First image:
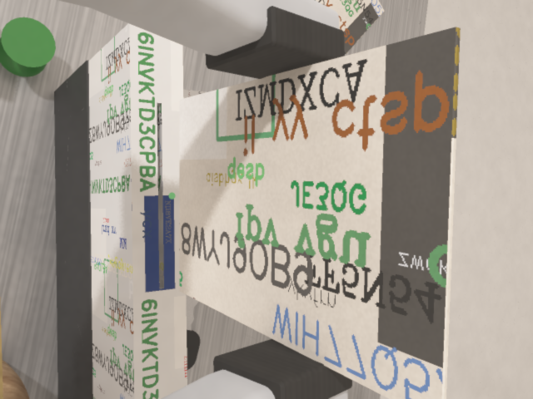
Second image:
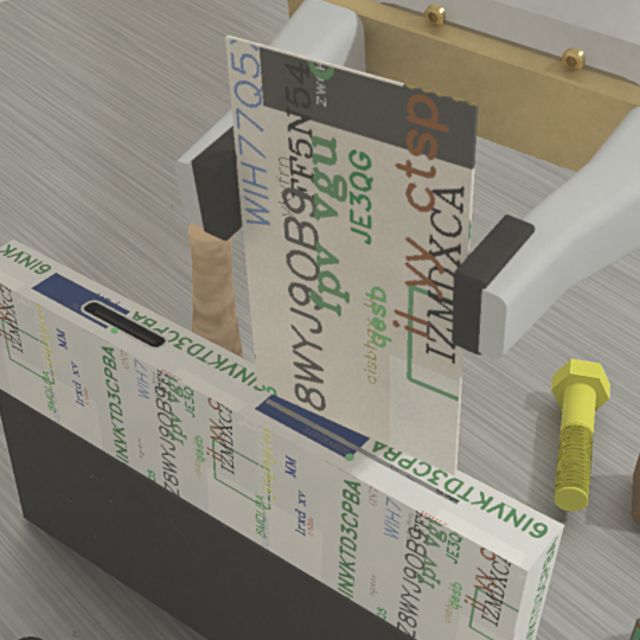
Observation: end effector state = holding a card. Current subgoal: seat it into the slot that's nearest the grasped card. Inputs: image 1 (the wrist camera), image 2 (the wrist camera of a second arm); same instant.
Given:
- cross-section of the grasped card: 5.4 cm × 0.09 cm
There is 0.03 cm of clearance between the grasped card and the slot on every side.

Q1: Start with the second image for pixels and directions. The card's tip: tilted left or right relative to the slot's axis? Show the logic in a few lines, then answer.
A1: Tip at [352, 428]
50 mm back along its center line: [348, 240]
If it were straight, that would be at [363, 245]
The difference has a component of 15.4 px left
At about 5.07 px/mm, that's 15.4 / 5.07 = 3.0 mm
Its back end leans asin(3.0 / 50) = 3° that way, so its tip points right
Answer: right
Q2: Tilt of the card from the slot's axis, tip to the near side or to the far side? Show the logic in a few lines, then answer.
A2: If it were straight, the card would be seen about 46° from end-on
It's seen about 48° from end-on
Its back end leans 48 - 46 = 2° to the far side, so its tip points to the near side
Answer: near side
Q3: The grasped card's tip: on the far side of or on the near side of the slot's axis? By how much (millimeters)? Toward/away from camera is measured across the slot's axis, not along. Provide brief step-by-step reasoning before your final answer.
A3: The second image: tip at [352, 428], slot at [358, 449]
The first image: tip at [180, 196], slot at [160, 195]
Let g be the gap along the axis, d the offset away from the second image's camera, and s the offset to the right in the second image
s ≈ -1.7 mm
In the second image it looks 4.5 mm out along the axis: 0.71 g + 0.71 d = 4.5
In the first image it looks 5.5 mm out along the axis: 0.38 g - 0.79 d - 0.48 s = 5.5
Solving: g = 8.3 mm, d = -1.9 mm
Answer: 1.9 mm to the near side
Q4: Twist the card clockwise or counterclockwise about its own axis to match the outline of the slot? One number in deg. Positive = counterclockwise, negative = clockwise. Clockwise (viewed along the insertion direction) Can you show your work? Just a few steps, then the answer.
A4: Across its tip, its midline runs from [263, 389] to [449, 472]
Matched to the slot, that would run from [264, 388] to [449, 473]
So it's rolled about 1° counterclockwise
Answer: -1
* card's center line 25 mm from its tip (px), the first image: [225, 202]
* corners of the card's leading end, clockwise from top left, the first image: [179, 104], [182, 104], [181, 285], [179, 286]
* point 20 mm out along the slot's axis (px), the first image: [190, 194]
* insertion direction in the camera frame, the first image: [-0.57, 0.01, 0.82]
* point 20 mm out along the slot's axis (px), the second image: [362, 385]
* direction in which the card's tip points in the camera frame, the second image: [0.03, 0.76, 0.65]
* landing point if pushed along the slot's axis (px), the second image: [350, 455]
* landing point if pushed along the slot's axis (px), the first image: [168, 196]
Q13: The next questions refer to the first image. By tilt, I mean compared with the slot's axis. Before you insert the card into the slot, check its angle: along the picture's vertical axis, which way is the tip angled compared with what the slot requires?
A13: Up
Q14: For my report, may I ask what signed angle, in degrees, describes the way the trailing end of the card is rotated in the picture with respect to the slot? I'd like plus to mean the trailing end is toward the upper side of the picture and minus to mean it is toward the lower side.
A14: -4°
